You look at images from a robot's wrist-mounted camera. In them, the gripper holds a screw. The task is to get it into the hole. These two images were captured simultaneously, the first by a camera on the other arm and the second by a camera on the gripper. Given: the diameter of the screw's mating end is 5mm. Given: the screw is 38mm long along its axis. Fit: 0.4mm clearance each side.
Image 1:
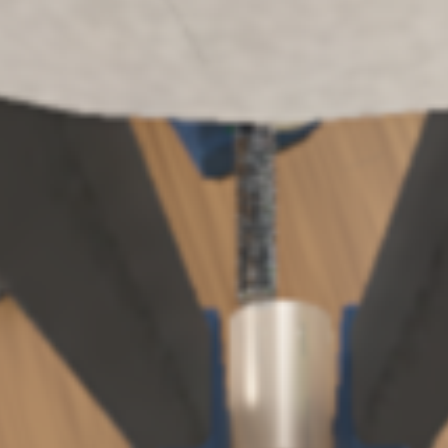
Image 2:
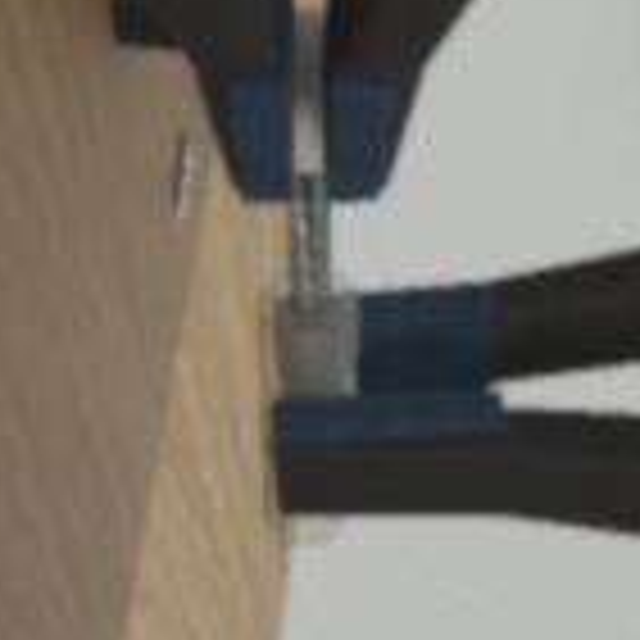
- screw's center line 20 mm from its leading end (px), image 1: (255, 154)
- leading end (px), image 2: (310, 296)
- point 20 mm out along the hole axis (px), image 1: (278, 174)
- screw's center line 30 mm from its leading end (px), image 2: (309, 96)
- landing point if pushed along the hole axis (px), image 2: (310, 312)
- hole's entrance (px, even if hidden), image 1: (280, 324)
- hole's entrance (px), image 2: (308, 296)
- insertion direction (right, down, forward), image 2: [-0.03, 0.73, 0.68]
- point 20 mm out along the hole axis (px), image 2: (309, 171)

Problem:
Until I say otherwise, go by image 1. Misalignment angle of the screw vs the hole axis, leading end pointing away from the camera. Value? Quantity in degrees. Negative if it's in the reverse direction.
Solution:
-1
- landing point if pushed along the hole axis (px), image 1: (257, 324)
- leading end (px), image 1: (256, 302)
